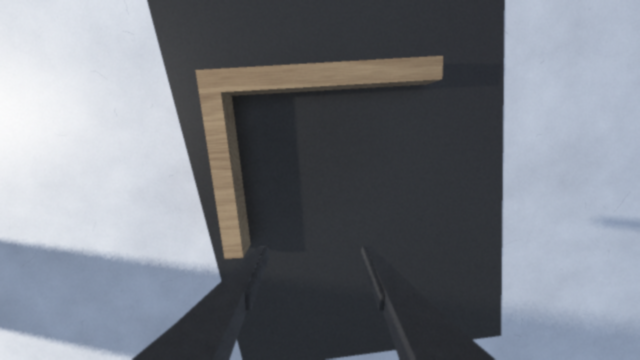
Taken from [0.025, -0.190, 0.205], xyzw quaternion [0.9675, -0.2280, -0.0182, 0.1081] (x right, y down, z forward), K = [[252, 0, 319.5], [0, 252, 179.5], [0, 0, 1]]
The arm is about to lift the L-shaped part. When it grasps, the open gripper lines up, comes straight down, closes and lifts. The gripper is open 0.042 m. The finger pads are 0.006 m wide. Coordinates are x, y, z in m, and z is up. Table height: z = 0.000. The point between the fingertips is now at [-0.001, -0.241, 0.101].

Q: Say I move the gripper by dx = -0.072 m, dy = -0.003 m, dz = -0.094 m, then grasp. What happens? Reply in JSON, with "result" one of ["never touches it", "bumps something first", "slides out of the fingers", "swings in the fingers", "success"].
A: {"result": "success"}
